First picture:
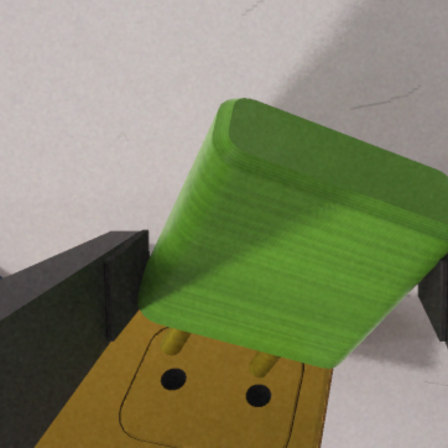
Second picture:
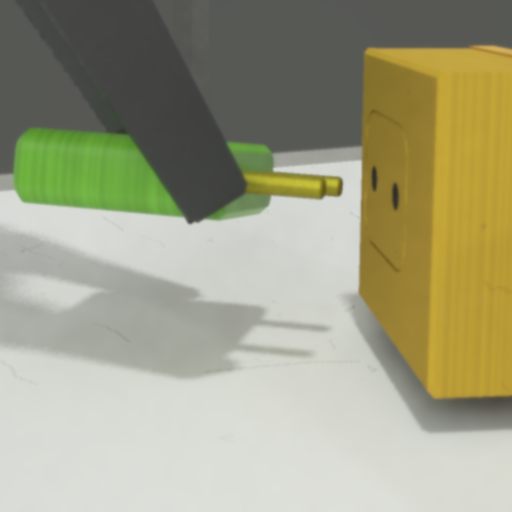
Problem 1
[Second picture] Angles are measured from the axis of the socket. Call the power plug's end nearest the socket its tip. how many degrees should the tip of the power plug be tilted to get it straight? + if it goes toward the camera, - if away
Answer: -21°

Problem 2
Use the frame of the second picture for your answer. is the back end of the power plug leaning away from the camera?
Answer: yes

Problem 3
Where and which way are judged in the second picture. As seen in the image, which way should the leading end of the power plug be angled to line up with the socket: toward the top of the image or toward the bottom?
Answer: top

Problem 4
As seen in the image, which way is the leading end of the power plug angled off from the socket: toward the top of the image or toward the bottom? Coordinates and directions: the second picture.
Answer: bottom

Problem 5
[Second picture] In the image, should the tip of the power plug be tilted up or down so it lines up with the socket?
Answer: up
